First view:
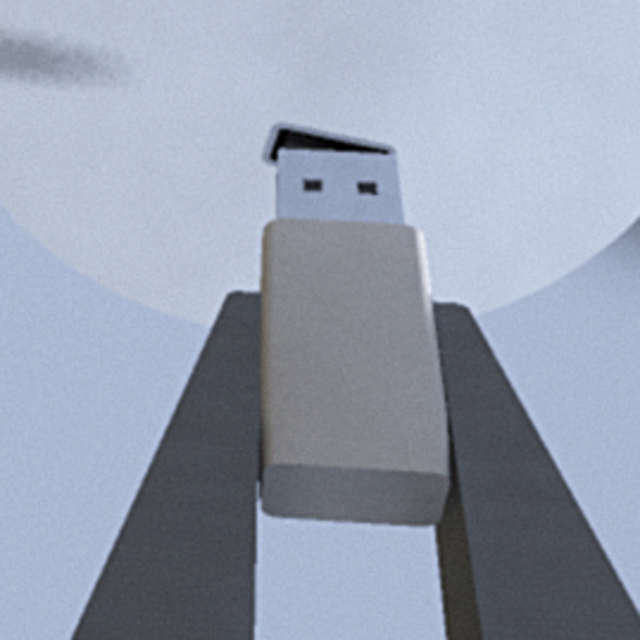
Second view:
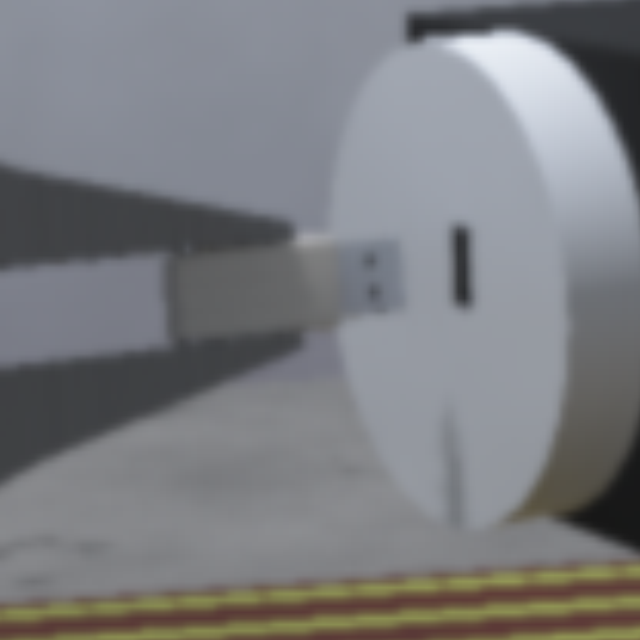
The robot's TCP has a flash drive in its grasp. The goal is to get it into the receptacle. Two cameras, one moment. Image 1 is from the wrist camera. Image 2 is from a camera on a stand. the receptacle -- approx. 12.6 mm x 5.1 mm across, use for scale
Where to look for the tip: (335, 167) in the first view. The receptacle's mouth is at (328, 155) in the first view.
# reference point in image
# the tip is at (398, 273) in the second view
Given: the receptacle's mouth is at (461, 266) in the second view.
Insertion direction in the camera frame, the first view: [0.09, -0.68, 0.72]

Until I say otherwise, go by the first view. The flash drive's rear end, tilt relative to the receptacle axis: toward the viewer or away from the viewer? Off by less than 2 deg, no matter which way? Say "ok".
Toward
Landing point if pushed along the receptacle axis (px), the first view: (335, 112)

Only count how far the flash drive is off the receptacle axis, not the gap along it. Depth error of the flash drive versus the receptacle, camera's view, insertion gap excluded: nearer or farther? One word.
nearer

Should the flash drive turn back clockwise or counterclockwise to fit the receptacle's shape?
clockwise

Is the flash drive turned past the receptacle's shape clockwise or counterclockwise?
counterclockwise

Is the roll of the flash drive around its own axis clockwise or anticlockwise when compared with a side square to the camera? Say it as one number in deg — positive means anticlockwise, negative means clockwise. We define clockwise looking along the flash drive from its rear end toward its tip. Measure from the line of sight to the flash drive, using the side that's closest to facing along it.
-8
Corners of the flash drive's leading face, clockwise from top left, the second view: (389, 238), (400, 236), (407, 309), (396, 310)

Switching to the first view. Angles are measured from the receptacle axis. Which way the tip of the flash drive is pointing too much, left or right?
It points too much to the left.

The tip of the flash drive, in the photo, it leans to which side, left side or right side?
left
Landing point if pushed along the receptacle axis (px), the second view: (443, 267)
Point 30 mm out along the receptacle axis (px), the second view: (298, 289)
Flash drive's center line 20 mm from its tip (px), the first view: (343, 310)
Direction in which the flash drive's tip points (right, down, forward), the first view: [0.07, -0.64, 0.77]
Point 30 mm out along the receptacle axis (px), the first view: (328, 373)
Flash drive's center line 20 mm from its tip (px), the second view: (286, 286)
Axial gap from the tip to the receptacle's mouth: 9 mm

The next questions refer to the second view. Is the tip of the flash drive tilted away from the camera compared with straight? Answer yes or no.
no

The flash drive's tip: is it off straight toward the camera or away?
Toward, by 4°.

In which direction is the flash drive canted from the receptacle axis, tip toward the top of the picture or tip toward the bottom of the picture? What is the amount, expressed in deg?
Down, 1 deg
